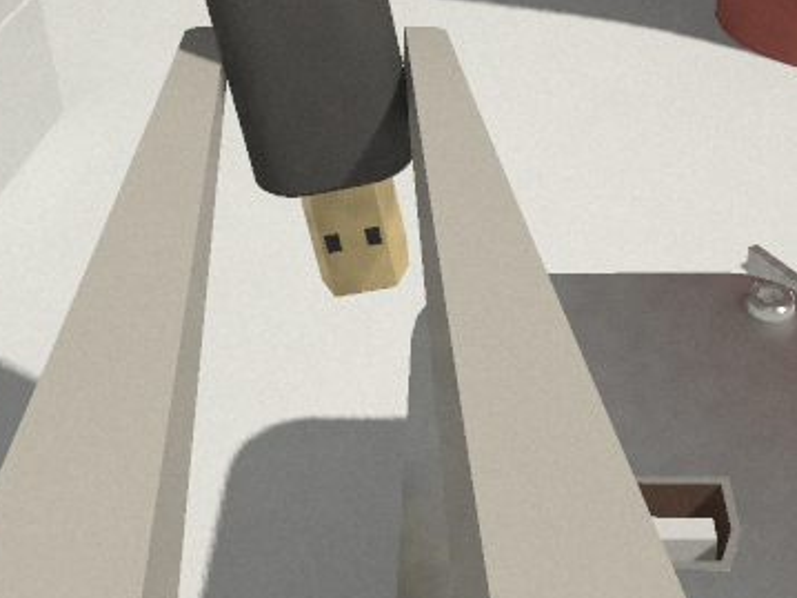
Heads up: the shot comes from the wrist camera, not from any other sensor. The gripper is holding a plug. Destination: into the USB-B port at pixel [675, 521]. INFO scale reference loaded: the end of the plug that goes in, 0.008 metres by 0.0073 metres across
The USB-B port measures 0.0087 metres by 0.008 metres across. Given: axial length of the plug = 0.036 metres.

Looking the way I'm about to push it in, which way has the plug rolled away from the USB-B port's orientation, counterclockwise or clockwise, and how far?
Counterclockwise, 6°.

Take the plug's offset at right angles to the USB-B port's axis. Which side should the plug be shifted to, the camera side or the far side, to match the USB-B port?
The camera side, 14.1 mm.

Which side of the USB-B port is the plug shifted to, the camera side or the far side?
The far side, 14.1 mm.

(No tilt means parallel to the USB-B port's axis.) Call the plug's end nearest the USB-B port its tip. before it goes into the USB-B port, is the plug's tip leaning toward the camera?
yes

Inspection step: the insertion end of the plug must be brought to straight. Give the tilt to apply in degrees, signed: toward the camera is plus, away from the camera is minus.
-2°

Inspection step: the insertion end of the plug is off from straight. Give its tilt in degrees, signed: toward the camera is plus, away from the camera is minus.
2°

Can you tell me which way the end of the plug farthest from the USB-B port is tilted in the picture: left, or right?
Left

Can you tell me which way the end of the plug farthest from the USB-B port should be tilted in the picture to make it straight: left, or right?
Right

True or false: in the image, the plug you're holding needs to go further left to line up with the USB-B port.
False

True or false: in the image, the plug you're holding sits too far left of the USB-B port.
True
